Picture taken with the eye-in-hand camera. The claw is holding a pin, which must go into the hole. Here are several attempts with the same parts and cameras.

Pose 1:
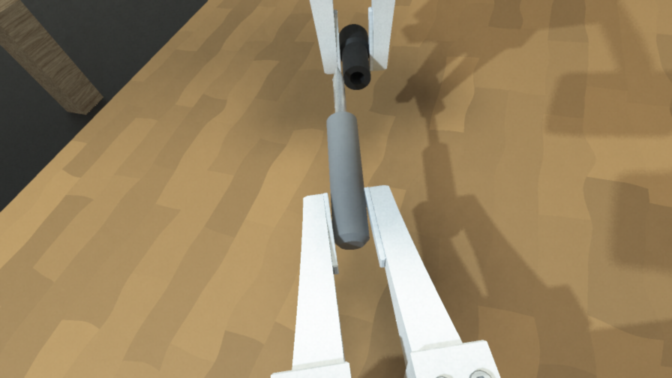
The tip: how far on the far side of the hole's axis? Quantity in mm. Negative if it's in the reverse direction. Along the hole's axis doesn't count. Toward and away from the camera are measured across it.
-7.7

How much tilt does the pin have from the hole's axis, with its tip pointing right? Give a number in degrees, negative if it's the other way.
-1

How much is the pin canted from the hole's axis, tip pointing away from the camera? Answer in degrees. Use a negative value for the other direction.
-11

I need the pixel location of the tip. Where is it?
(337, 67)

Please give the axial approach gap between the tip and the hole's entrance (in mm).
2.4

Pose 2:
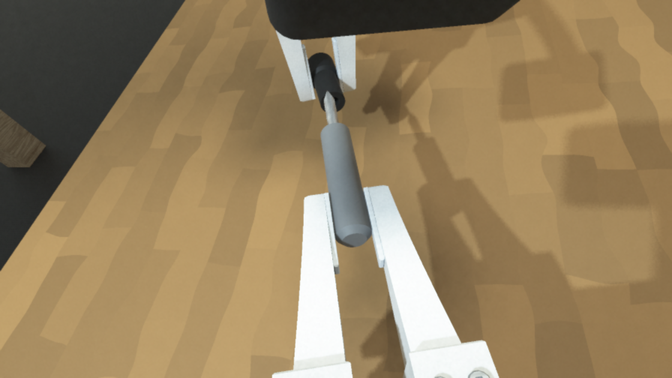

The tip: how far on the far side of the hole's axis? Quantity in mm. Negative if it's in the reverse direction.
-11.8

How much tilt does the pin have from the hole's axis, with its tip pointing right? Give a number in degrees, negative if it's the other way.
5

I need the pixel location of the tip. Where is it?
(327, 91)

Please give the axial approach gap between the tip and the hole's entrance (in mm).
6.6

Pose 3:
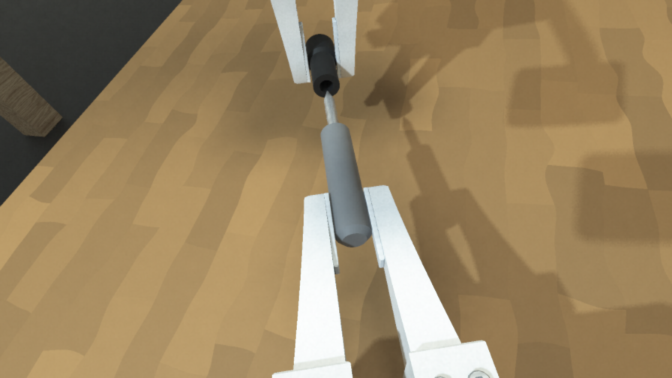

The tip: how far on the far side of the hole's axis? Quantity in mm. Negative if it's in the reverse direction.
0.0

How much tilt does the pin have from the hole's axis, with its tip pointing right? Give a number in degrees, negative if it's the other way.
0

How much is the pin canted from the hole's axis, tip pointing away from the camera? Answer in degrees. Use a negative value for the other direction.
0

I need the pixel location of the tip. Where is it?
(327, 91)

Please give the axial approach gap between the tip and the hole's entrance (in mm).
4.2

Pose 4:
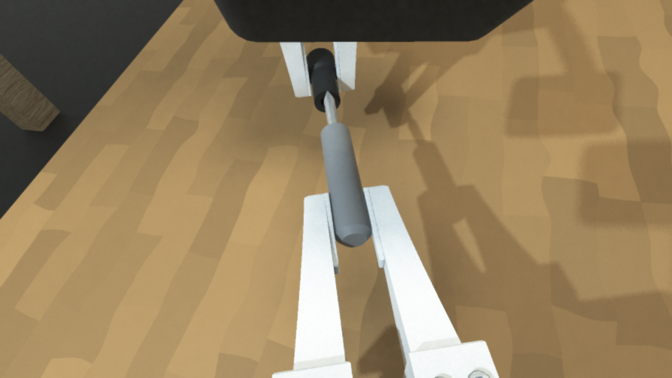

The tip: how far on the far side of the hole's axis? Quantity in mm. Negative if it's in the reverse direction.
-6.6

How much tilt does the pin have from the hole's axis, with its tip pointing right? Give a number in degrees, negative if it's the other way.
0

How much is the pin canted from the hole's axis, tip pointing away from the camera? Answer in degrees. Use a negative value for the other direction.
1

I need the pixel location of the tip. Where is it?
(327, 91)

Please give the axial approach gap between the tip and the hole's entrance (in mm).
1.1

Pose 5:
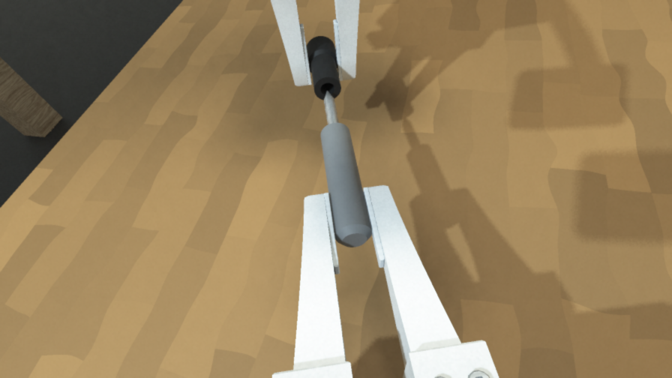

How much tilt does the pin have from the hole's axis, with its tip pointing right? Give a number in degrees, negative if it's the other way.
0

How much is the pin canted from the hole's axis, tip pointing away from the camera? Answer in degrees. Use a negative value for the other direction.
0

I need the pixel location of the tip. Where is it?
(327, 91)

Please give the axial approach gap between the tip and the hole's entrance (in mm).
1.9

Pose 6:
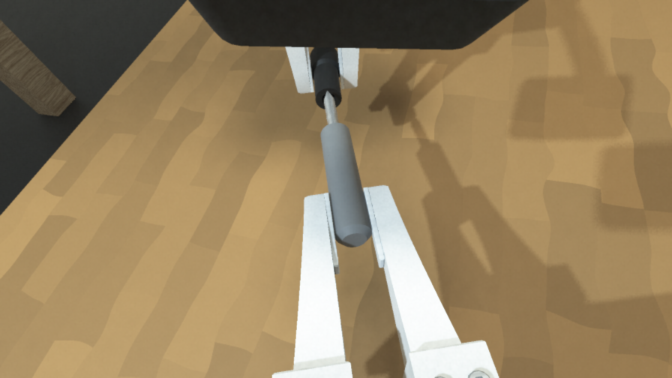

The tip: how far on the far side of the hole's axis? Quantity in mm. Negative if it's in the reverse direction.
-6.0

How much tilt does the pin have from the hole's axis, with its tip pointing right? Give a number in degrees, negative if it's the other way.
-2

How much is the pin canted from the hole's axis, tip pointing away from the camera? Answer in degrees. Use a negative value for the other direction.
2

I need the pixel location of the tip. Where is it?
(327, 91)

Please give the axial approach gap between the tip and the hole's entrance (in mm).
2.1

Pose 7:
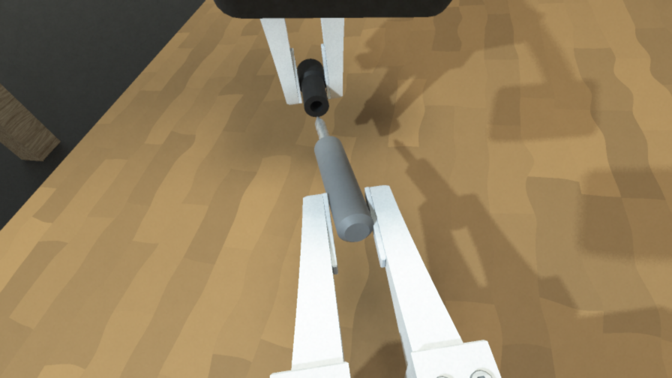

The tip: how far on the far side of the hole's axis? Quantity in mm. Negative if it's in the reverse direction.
-0.6

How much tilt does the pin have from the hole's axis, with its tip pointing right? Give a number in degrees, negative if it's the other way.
-4

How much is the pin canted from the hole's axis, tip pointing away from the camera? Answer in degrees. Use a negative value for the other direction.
8

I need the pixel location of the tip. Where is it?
(317, 117)

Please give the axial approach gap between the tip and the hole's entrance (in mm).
9.7

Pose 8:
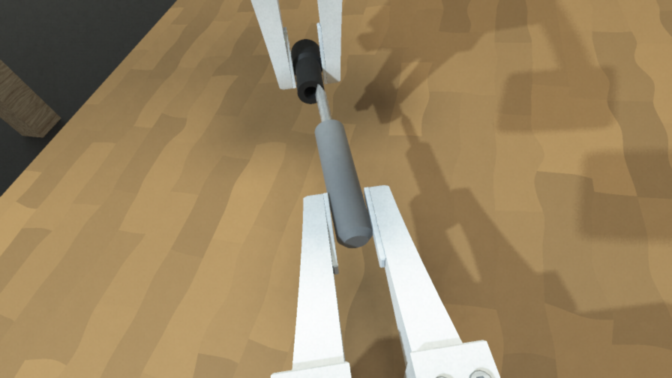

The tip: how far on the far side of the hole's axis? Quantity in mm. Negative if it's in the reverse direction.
-4.6

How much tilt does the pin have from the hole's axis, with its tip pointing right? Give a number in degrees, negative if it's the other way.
-3

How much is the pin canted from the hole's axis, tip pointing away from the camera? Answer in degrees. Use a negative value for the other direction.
-4

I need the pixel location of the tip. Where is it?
(318, 84)

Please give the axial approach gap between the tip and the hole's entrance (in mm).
1.3
